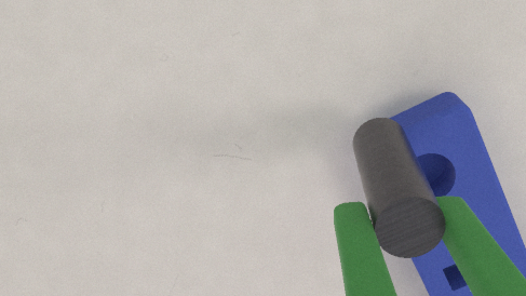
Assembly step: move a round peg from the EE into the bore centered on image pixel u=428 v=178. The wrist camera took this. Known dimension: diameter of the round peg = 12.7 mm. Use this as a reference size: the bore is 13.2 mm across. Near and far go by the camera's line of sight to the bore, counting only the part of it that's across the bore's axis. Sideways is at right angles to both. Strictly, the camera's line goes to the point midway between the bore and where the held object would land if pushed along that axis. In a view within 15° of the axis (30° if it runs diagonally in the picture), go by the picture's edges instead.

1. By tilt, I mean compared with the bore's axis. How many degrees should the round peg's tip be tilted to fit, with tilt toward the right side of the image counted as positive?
-2°

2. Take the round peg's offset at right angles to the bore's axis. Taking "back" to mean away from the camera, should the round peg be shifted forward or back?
back

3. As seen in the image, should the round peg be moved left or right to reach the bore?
Right

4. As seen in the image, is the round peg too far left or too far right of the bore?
Too far left
